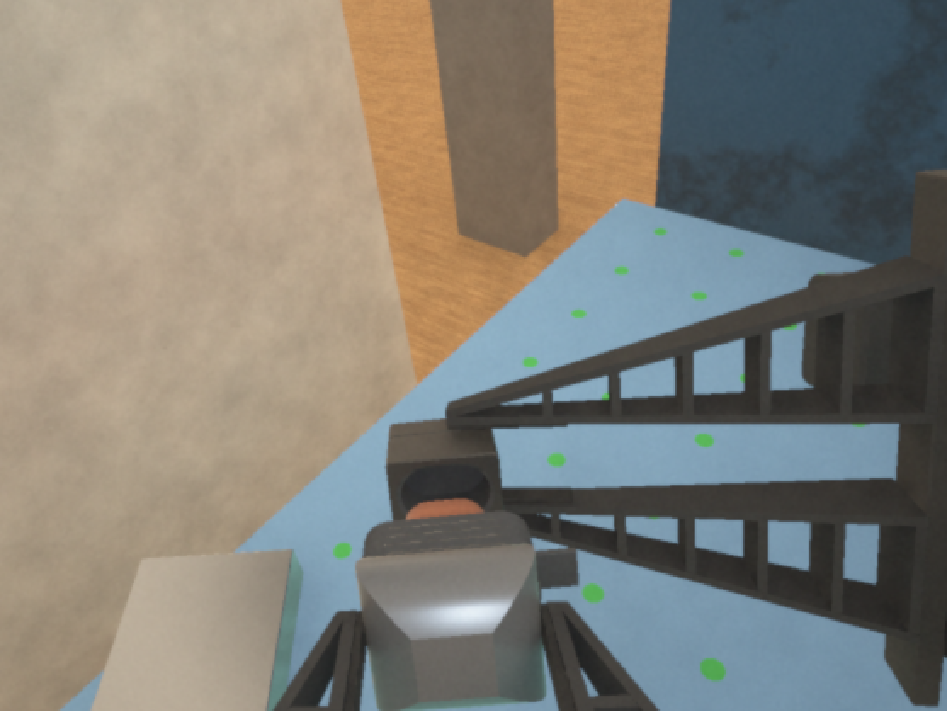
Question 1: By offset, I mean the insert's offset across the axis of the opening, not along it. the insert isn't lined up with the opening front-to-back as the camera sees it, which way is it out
back, away from the camera

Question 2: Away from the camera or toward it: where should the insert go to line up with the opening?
Toward it

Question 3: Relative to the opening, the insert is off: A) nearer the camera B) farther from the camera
B

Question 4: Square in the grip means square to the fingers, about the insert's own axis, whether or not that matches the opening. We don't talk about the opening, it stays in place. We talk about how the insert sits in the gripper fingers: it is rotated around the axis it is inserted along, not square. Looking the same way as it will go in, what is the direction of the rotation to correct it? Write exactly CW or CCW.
CW
